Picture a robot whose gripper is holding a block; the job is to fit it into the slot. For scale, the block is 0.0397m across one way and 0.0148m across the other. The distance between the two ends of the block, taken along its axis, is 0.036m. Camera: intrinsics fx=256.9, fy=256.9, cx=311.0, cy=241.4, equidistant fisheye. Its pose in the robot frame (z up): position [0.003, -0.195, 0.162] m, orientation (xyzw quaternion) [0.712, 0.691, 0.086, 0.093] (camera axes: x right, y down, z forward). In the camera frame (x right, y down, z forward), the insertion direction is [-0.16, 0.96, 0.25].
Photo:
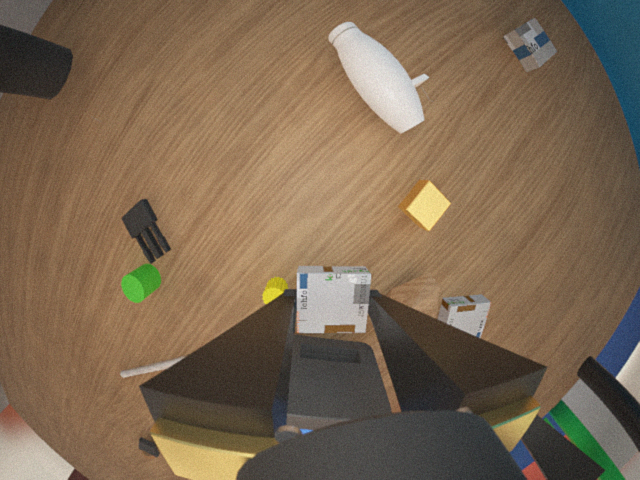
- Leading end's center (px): (330, 327)
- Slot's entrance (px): (330, 353)
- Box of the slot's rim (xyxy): [299, 343, 361, 363]
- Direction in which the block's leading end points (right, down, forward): [-0.02, 0.98, 0.18]
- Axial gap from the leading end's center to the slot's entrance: 0.026 m
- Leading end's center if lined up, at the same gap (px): (338, 322)
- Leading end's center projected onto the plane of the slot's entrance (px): (322, 358)

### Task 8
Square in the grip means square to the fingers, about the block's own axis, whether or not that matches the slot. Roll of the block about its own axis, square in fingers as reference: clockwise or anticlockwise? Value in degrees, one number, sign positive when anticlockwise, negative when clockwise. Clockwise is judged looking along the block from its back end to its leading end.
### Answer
0

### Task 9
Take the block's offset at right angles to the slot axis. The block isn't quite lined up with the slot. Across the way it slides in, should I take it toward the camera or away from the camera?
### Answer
away

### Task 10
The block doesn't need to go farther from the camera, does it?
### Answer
Yes, it does.

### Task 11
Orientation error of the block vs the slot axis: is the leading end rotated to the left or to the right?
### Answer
Right

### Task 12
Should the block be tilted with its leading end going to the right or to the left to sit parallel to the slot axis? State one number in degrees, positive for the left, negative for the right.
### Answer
9

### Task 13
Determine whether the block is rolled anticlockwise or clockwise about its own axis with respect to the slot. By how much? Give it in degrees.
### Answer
0°

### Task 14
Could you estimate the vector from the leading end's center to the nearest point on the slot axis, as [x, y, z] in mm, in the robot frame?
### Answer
[1.0, 5.3, -6.3]

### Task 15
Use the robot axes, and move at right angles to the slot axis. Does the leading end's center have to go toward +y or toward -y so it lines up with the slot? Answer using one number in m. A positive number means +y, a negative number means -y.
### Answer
0.005

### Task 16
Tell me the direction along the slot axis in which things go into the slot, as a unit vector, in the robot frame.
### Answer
[0.98, -0.19, 0.00]

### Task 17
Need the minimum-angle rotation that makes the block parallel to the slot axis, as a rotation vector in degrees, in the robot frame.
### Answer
[1, 4, -8]

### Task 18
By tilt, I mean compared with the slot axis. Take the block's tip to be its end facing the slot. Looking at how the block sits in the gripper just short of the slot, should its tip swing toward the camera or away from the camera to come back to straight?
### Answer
Its tip should swing 3° away from the camera.
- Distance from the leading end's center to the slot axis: 0.008 m
